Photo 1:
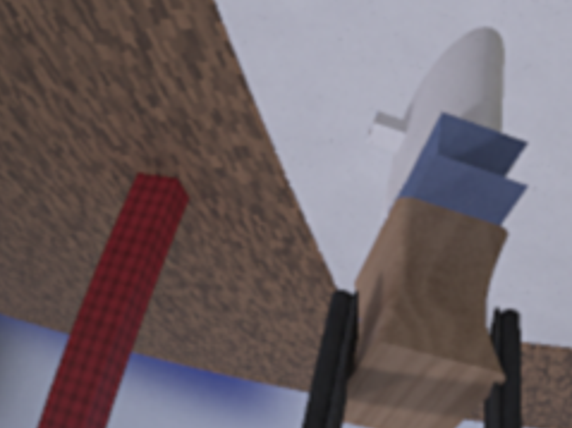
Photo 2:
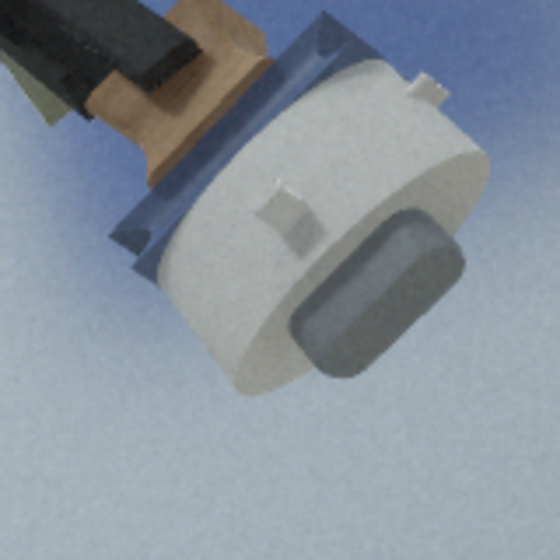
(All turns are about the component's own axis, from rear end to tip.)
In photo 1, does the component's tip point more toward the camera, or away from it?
Away

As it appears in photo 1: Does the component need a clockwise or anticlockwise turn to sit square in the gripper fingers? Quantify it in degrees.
Anticlockwise, 16.3°

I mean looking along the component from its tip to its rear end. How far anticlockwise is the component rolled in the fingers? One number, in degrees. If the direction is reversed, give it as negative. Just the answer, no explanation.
16.3
